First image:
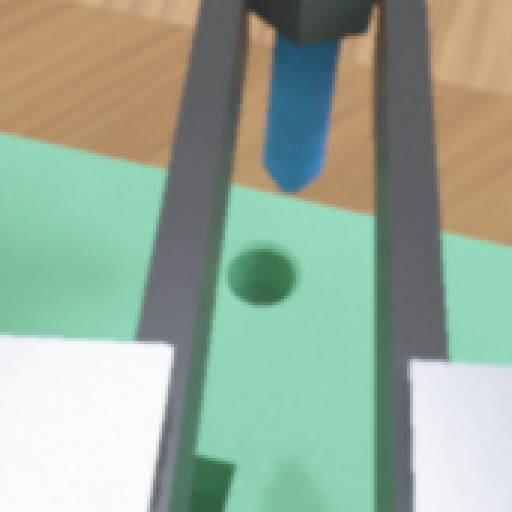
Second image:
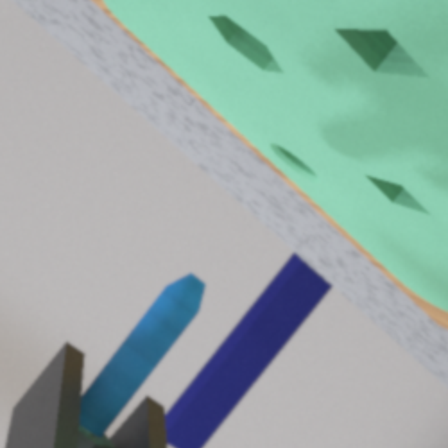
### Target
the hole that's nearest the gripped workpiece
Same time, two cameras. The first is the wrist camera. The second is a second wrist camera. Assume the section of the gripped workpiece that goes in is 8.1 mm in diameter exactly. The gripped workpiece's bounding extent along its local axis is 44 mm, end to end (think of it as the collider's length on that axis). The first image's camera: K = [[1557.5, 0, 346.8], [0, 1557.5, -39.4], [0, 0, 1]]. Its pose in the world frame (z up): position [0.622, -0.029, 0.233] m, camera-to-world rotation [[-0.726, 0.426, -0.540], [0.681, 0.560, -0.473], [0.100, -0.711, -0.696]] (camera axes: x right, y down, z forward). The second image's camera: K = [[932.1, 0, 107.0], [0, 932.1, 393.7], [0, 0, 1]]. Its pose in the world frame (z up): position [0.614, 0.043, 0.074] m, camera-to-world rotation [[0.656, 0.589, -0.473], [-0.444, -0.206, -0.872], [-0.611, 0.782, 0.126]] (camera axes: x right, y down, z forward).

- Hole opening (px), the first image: [261, 273]
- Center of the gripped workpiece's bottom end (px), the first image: [290, 182]
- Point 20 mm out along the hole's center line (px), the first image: [270, 190]
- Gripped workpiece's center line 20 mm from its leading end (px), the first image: [302, 84]
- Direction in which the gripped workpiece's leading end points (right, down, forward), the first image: [-0.10, 0.70, 0.71]
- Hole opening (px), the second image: [294, 163]
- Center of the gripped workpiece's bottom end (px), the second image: [198, 278]
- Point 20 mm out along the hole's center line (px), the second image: [229, 247]
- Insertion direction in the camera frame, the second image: [0.61, -0.78, -0.13]
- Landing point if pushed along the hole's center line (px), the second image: [294, 155]
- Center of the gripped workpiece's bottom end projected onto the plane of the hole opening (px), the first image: [275, 303]

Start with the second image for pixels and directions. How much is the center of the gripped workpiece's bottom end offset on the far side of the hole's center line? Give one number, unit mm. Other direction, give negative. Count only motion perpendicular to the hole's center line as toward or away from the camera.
-5.3

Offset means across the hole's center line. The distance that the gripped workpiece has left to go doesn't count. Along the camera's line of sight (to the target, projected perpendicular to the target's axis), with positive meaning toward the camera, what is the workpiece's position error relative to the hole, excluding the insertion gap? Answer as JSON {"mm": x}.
{"mm": 5.3}

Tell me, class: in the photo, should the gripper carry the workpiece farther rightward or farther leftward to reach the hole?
It should carry it farther rightward.

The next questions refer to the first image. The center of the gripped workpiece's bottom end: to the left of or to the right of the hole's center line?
Right

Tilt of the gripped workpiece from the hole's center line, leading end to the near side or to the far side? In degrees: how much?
0.7° to the far side
